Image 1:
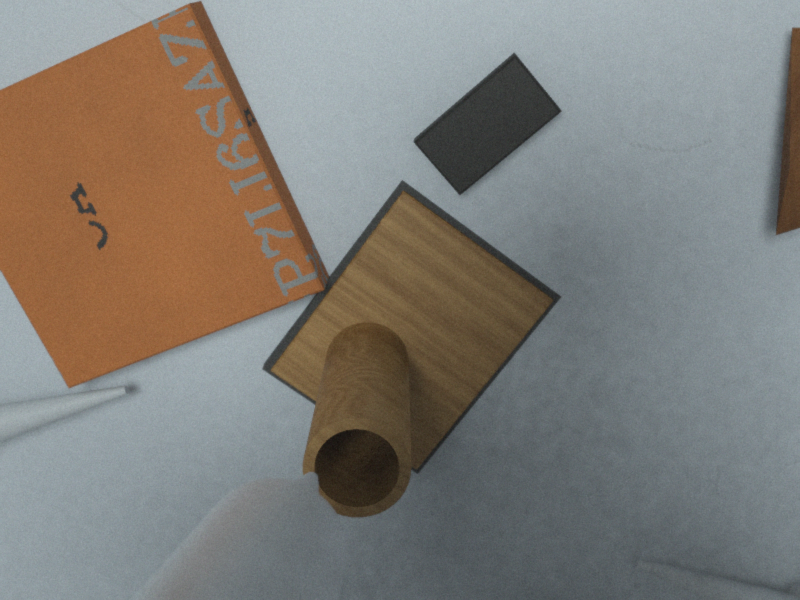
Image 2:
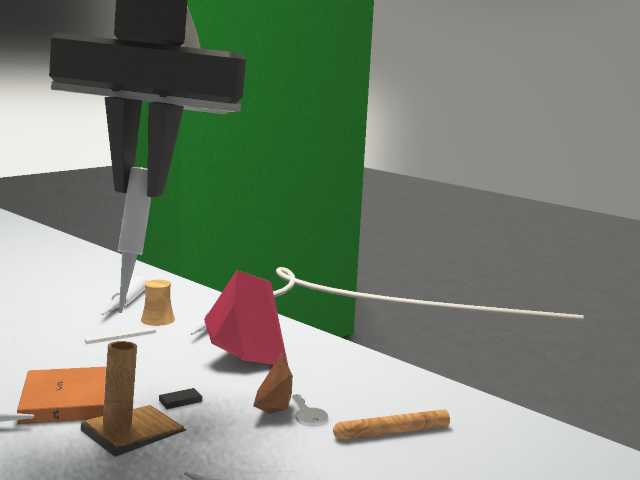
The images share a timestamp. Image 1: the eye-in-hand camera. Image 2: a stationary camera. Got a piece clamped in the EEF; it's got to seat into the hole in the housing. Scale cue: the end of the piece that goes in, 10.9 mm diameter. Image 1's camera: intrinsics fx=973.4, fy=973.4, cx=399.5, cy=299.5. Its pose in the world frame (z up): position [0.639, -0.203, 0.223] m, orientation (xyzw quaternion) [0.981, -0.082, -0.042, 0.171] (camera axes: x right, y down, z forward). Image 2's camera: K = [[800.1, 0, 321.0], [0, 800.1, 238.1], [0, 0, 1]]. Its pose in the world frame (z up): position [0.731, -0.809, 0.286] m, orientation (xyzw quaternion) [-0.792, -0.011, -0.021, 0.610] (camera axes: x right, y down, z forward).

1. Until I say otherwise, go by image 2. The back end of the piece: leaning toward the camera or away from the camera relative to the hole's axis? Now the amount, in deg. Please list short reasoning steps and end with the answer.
If it were straight, the piece would be seen about 73° from end-on
It's seen about 87° from end-on
Its back end leans 87 - 73 = 14° away from the camera, so its tip points toward the camera
=> away, 14°
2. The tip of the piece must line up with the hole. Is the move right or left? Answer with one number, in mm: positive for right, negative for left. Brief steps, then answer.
Tip at [120, 312], hole at [122, 345]
Gap along the axis ≈ 20.6 mm
Pushed straight in, it lands at [118, 340]
Its miss has a component of 4.3 px left
Scale that way ≈ 1.47 px/mm
Offset = 4.3 / 1.47 = 2.9 mm
=> +2.9
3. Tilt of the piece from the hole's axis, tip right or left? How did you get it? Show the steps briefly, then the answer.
Tip at [120, 312]
50 mm back along its center line: [131, 242]
If it were straight, that would be at [125, 243]
The difference has a component of 6.4 px right
At about 1.47 px/mm, that's 6.4 / 1.47 = 4.4 mm
Its back end leans asin(4.4 / 50) = 5° that way, so its tip points left
=> left
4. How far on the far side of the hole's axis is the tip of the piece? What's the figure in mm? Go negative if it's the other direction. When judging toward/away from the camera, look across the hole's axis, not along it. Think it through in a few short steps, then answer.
Image 2: tip at [120, 312], hole at [122, 345]
Image 1: tip at [311, 478], hole at [356, 468]
Let g be the gap along the axis, d the offset away from image 2's camera, and s the offset to the right in image 2
s ≈ -2.9 mm
In image 2 it looks 22.8 mm out along the axis: 0.94 g + 0.34 d = 22.8
In image 1 it looks 2.3 mm out along the axis: 0.43 g - 0.8 d - 0.42 s = 2.3
Solving: g = 20.7 mm, d = 9.8 mm
=> +9.8
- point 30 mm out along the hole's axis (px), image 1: [348, 554]
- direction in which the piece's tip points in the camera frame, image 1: [0.01, -0.01, 1.00]
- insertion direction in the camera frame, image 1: [0.00, -0.27, 0.96]
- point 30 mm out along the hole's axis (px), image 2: [125, 304]
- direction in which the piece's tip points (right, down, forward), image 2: [-0.14, 0.99, -0.07]
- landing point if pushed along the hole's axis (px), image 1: [321, 427]
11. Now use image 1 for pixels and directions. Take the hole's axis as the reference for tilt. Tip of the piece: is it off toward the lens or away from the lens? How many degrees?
Away from the lens, 15°
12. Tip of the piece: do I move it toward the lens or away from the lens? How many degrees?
Toward the lens, 15°
